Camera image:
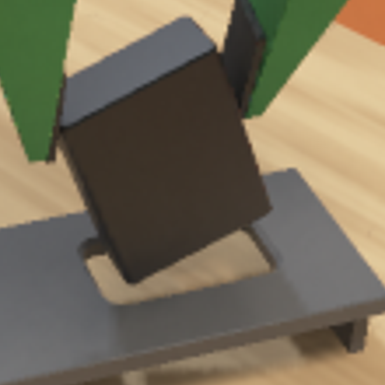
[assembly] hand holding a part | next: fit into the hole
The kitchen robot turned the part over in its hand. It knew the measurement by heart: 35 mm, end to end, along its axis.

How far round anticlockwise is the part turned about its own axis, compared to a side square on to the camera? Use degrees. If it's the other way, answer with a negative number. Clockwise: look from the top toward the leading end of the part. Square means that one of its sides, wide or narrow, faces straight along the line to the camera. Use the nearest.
9
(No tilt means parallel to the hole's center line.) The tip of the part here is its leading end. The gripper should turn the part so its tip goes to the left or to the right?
So the tip goes to the left.
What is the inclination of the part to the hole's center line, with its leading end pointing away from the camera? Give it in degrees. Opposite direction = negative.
2
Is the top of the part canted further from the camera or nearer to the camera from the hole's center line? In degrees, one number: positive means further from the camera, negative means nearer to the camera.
-2
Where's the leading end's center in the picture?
(188, 231)
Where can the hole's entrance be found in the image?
(179, 255)
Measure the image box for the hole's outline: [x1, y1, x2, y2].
[77, 208, 283, 304]
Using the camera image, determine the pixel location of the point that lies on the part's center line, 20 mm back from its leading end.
(152, 141)
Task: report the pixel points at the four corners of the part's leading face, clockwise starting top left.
(106, 249), (243, 177), (272, 212), (131, 286)
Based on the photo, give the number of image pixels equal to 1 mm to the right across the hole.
5.5
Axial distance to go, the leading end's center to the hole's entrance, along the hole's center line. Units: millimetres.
6 mm
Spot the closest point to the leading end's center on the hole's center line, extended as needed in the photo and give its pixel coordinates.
(181, 225)
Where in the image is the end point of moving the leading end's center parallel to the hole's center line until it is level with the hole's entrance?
(186, 260)
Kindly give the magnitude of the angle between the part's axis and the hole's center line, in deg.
20
